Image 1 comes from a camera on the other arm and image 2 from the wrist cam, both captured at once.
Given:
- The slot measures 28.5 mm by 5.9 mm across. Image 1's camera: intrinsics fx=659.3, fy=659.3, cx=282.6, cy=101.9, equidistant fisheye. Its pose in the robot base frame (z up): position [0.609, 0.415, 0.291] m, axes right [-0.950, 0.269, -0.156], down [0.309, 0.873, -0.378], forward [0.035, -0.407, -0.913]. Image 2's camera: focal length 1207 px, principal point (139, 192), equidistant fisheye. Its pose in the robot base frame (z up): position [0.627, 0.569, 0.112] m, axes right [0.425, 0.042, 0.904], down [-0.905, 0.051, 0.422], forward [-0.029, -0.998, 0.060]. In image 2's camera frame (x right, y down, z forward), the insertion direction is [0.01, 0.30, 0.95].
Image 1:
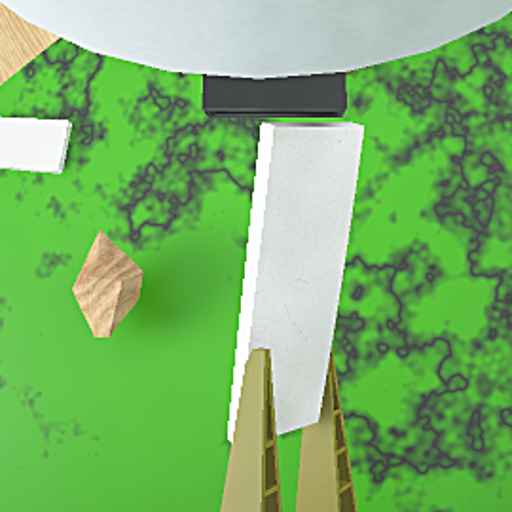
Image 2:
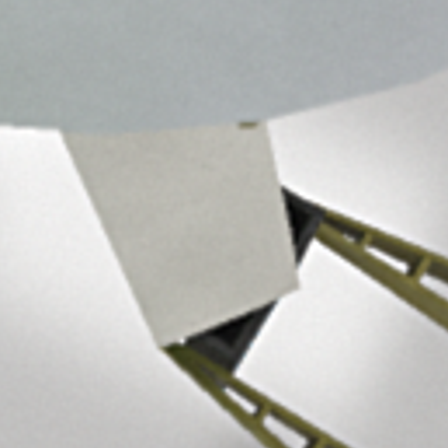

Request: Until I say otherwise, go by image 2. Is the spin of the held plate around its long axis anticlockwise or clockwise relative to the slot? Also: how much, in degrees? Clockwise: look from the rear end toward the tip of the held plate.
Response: Clockwise, 37°
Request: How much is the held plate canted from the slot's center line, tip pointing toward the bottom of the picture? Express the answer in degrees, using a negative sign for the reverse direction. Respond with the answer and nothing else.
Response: 15
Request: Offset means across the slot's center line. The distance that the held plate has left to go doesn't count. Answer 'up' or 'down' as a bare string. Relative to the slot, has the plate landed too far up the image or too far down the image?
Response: down
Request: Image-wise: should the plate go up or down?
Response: Up
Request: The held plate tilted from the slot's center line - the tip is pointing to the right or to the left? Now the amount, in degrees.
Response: Right, 12°
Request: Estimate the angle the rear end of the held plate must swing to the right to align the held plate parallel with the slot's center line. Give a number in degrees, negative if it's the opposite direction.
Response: 12
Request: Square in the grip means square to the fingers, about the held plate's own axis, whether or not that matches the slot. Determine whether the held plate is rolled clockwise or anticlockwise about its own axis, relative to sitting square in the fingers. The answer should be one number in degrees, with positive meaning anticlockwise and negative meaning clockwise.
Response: 19
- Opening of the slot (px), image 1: (274, 114)
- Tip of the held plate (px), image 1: (315, 123)
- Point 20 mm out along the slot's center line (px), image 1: (274, 199)
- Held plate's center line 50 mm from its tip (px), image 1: (290, 317)
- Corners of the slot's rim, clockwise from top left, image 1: (212, 111), (336, 111), (334, 116), (215, 116)
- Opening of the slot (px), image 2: (257, 270)
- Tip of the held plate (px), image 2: (225, 308)
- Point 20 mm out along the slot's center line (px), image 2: (267, 241)
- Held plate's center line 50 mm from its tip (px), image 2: (172, 147)
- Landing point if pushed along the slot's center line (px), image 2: (224, 311)
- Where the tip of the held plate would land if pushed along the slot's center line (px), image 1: (315, 115)
